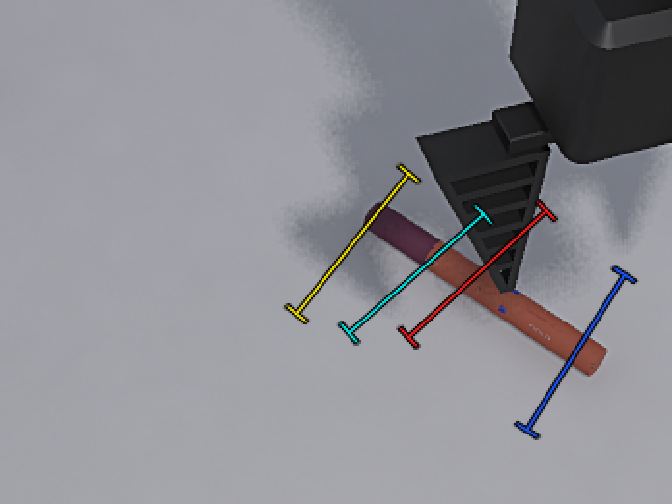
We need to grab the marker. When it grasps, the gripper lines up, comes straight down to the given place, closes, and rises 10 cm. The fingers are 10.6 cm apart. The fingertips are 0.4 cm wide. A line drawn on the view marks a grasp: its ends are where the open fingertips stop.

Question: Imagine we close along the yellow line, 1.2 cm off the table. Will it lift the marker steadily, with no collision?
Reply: No
